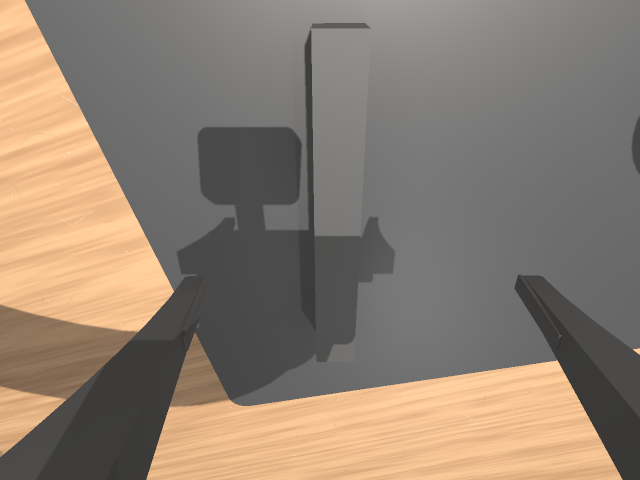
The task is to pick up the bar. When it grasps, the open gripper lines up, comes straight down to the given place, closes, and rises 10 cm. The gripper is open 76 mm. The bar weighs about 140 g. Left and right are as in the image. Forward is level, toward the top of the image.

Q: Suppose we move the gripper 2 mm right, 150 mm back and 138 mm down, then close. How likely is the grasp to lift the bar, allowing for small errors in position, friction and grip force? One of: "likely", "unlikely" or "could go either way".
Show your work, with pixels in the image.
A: Open fingertips: (284, 334) and (391, 333)
Their height above the table: 14 mm
Way in: clear.
The fingers overlap it by 15 mm from their tips.
Width at the pads: 25 mm
Once gripped, the pads press on it head-on.
Weight: about 140 g
Center of mass: (336, 220), 92 mm horizontally from the middle of where it's gripped
The pads can hold that.
Answer: likely

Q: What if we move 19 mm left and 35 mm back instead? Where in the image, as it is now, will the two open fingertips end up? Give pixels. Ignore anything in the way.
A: (160, 377) and (421, 376)

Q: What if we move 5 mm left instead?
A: (190, 281) and (497, 281)
